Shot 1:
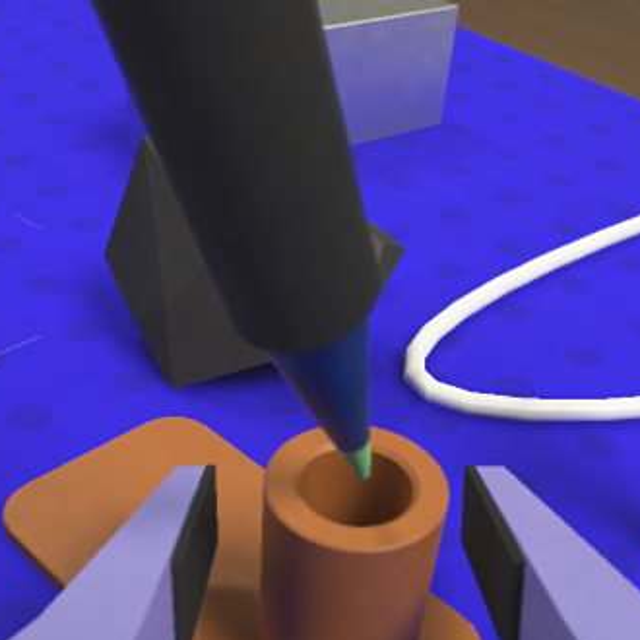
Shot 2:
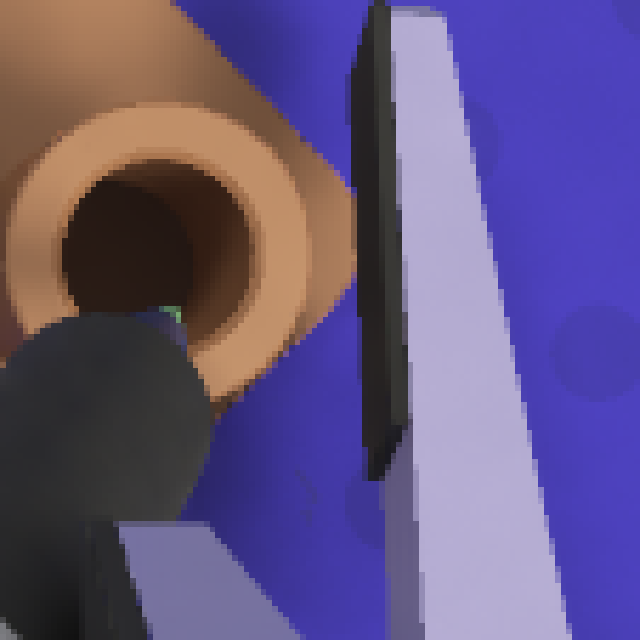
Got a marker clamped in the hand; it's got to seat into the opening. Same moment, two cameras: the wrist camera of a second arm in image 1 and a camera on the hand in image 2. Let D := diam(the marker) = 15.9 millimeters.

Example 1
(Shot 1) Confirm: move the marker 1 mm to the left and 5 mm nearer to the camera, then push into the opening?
Not yet. That move goes the wrong way. Tilt the marker's back end 14° to the right and 16° further from the camera, pivoting on its leading end. Shift the marker 1 mm to the left and 5 mm further from the camera. Then slide it straight in.
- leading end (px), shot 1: (363, 474)
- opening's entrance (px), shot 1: (356, 481)
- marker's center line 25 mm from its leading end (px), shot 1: (323, 351)
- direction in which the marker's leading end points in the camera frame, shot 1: [0.22, 0.55, 0.81]
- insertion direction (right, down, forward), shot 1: [-0.06, 0.75, 0.66]
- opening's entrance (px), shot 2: (159, 255)
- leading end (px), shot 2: (171, 314)
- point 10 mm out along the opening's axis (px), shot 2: (176, 251)
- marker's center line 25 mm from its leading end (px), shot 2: (122, 389)
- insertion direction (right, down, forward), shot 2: [-0.03, -0.06, 1.00]
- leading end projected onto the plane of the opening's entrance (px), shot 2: (160, 315)
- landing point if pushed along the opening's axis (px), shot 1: (359, 506)
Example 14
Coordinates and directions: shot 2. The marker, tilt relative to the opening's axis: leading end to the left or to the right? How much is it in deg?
right, 16°
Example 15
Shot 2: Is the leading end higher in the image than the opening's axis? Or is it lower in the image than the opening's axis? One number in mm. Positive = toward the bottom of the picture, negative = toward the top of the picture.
+5
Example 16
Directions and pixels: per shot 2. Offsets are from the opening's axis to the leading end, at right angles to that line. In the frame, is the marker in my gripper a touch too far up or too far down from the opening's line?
down
